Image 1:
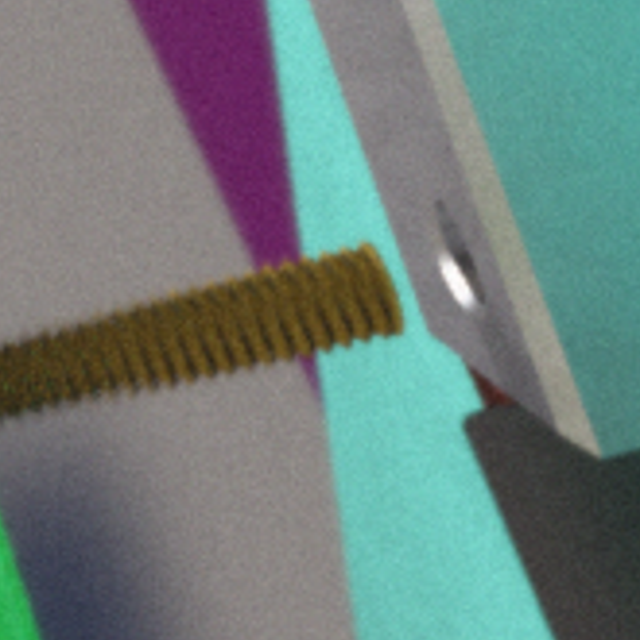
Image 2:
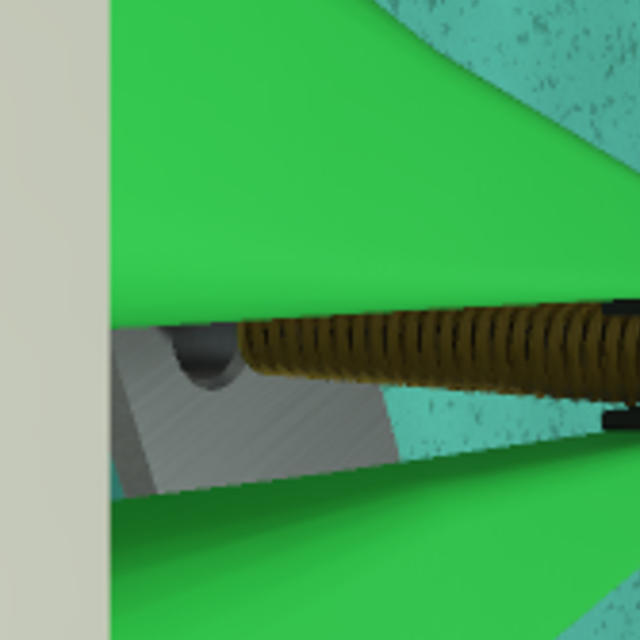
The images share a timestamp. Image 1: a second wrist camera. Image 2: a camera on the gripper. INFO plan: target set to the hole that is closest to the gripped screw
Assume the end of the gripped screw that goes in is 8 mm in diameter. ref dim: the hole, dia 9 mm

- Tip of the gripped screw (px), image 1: (385, 287)
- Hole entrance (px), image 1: (452, 255)
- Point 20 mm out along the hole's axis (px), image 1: (210, 324)
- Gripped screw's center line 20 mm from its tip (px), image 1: (140, 348)
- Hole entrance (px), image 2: (214, 324)
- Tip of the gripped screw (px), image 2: (264, 326)
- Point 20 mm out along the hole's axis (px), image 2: (423, 328)
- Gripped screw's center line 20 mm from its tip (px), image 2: (480, 342)
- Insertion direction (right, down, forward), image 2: [-0.93, 0.00, 0.38]
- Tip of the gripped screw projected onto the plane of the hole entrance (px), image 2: (202, 325)
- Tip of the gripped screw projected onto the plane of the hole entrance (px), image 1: (461, 265)
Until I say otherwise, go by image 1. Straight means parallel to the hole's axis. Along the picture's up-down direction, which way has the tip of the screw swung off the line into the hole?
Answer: Downward
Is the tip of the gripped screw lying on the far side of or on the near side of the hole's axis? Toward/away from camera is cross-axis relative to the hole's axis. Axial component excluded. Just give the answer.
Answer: Near side
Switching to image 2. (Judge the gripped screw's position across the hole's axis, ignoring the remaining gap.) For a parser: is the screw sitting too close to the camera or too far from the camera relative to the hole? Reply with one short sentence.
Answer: It is too close to the camera.
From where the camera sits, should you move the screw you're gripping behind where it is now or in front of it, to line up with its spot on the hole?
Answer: Behind
